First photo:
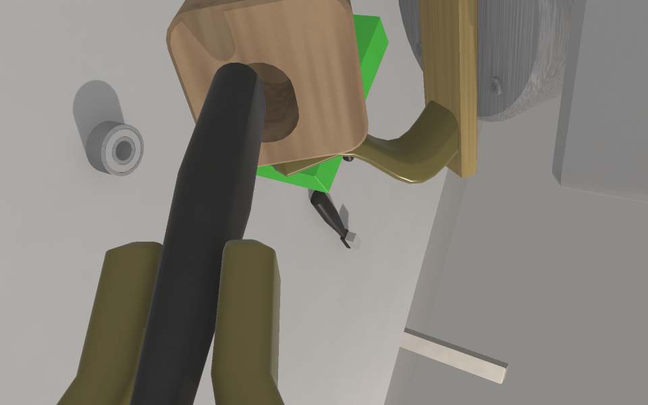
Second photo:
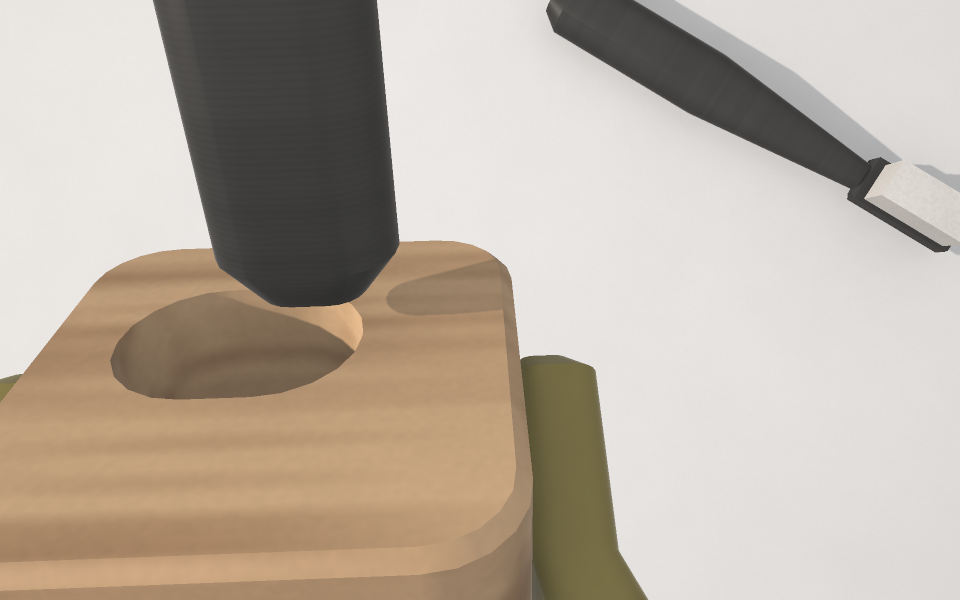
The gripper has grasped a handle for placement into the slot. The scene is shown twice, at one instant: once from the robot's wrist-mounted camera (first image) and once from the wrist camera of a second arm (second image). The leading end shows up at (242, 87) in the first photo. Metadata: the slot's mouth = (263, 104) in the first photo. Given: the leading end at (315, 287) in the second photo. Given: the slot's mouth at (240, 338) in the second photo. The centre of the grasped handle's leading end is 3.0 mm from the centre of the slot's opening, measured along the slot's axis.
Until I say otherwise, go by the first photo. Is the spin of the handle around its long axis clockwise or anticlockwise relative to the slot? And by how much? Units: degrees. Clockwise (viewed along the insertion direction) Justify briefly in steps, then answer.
Across its leading end, its midline runs from (228, 90) to (255, 85)
Matched to the slot, that would run from (228, 90) to (255, 85)
So it's rolled about 0°
Answer: 0°
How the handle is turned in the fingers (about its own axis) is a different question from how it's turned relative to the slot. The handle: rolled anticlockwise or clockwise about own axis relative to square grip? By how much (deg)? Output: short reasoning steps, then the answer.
Across its leading end, its midline runs from (228, 90) to (255, 85)
Square in the fingers, that would run from (228, 88) to (255, 87)
So it's rolled about 9° anticlockwise
Answer: anticlockwise, 9°
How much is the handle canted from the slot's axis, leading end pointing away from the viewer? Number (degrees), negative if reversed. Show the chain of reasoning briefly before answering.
Leading end at (242, 87)
50 mm back along its center line: (206, 228)
If it were straight, that would be at (207, 229)
The difference has a component of 0.3 px toward the viewer
At about 4.96 px/mm, that's 0.3 / 4.96 = 0.1 mm
Its rear end leans asin(0.1 / 50) = 0° that way
Answer: 0
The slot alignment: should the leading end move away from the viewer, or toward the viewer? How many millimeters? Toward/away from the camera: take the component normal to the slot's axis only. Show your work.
The first photo: leading end at (242, 87), slot at (263, 104)
The second photo: leading end at (315, 287), slot at (240, 338)
Let g be the gap along the axis, d the offset away from the first photo's camera, and s the offset to the right in the first photo
s ≈ -5.5 mm
In the first photo it looks -2.8 mm out along the axis: 0.45 g + 0.89 d + 0.04 s = -2.8
In the second photo it looks 2.9 mm out along the axis: 0.84 g + 0.39 d - 0.38 s = 2.9
Solving: g = 3.0 mm, d = -4.4 mm
Answer: away, 4.4 mm
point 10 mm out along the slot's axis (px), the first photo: (259, 124)
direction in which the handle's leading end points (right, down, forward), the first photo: [-0.02, -0.61, 0.79]
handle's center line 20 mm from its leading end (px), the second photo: (276, 54)
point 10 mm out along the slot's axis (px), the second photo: (215, 234)
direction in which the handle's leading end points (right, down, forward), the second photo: [0.02, 0.84, 0.53]
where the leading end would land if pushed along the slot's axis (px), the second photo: (320, 315)
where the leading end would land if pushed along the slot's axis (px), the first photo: (243, 82)
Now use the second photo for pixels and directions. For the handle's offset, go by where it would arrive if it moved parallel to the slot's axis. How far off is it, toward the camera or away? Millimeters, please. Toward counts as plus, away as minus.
-1.1 mm
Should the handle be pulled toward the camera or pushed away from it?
pulled
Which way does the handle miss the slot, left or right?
right
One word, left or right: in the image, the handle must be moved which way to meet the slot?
left
